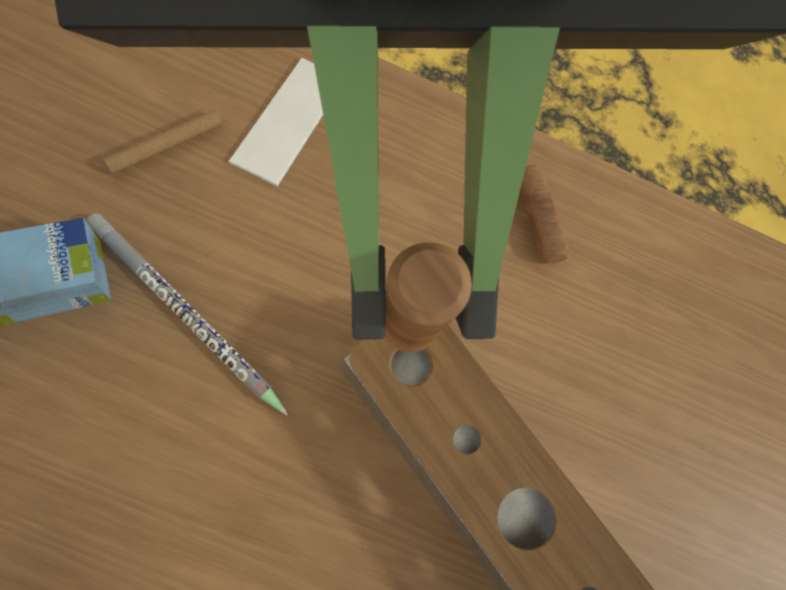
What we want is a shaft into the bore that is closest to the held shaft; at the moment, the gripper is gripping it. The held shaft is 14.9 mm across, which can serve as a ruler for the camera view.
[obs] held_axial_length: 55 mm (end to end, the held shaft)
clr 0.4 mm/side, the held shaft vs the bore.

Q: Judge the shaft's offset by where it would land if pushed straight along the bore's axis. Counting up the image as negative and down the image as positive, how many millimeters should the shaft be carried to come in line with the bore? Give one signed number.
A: +4 mm

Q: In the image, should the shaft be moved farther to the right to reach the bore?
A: Yes
